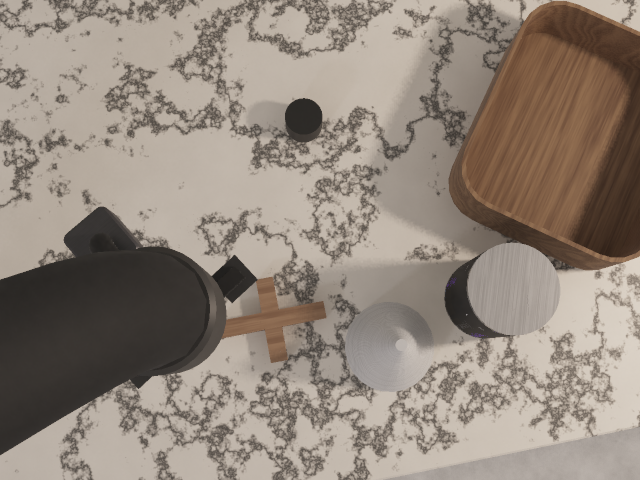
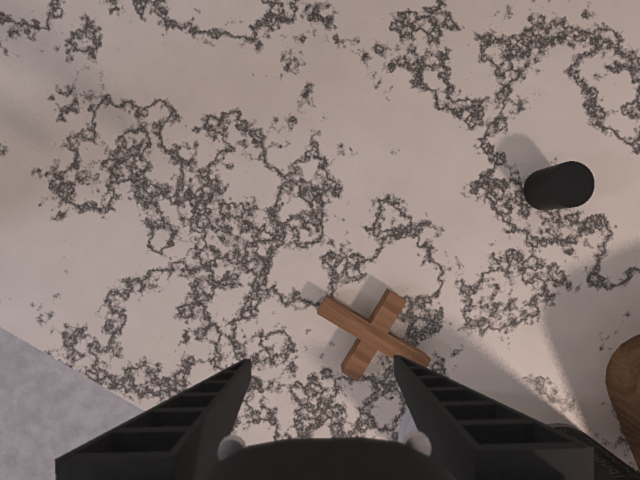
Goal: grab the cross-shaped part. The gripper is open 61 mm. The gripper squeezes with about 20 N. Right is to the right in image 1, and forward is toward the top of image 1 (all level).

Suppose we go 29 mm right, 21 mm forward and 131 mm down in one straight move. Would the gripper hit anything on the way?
Yes.
